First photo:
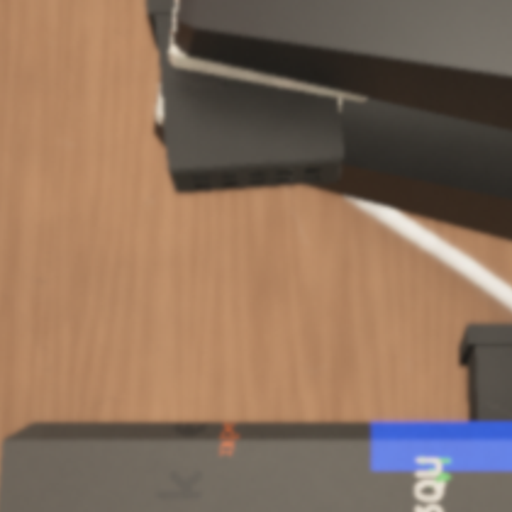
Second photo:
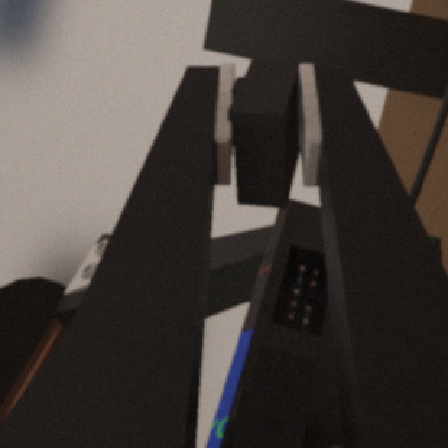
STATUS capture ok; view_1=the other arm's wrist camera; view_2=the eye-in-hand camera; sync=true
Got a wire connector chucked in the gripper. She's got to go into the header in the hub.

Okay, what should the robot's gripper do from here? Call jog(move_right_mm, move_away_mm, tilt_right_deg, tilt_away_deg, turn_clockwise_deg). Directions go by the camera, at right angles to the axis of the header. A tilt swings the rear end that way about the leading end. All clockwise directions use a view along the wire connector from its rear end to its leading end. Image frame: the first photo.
jog(0.7, 8.4, 6, 9, 3)
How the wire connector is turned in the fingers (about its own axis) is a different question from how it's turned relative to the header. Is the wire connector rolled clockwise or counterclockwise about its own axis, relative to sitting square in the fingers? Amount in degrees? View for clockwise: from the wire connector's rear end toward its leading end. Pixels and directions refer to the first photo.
clockwise, 11°
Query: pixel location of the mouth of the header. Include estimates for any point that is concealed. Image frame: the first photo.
[259, 436]
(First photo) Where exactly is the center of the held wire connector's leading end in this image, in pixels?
[257, 178]
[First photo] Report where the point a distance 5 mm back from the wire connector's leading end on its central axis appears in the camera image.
[252, 125]
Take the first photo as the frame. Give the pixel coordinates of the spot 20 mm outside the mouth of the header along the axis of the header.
[263, 236]
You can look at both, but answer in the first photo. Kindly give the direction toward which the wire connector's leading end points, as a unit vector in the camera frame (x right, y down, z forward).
[0.09, 0.99, -0.09]
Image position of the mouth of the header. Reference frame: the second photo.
[305, 287]
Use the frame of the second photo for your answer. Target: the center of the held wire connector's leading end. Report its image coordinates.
[271, 176]
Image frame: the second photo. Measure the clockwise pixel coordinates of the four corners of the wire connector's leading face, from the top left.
[257, 147], [301, 150], [287, 210], [237, 205]
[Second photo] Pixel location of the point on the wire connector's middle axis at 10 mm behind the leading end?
[268, 120]
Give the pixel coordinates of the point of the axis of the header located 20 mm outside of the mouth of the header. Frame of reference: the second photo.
[321, 200]
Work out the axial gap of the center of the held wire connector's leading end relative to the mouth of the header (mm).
22.2 mm
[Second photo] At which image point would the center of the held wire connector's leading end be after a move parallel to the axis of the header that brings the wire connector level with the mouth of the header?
[257, 273]
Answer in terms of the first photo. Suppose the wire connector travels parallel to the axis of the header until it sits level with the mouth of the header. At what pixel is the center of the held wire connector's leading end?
[251, 416]
